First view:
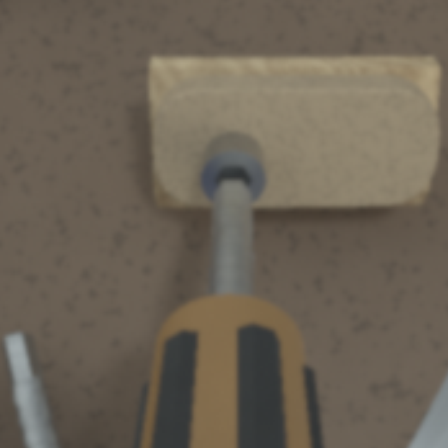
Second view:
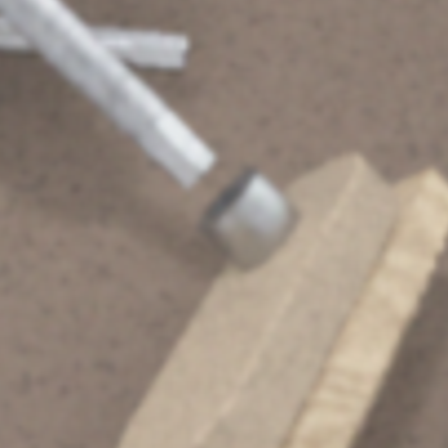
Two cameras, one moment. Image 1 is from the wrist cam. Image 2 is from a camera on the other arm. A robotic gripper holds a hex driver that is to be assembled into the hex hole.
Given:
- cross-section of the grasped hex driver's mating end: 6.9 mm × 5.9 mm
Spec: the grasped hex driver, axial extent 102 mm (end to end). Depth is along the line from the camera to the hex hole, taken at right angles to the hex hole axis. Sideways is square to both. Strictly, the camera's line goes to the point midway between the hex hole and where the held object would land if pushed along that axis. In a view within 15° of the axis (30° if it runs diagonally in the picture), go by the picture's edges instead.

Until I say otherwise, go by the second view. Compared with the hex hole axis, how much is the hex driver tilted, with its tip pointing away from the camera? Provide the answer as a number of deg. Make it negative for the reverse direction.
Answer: 0
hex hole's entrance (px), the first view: (233, 180)
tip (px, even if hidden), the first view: (232, 194)
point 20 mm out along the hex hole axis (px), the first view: (232, 234)
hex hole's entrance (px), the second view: (225, 199)
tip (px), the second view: (199, 173)
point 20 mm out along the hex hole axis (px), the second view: (126, 103)
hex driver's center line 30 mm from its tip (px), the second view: (44, 23)
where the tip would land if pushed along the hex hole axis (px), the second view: (226, 199)
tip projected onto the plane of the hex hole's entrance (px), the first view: (232, 180)
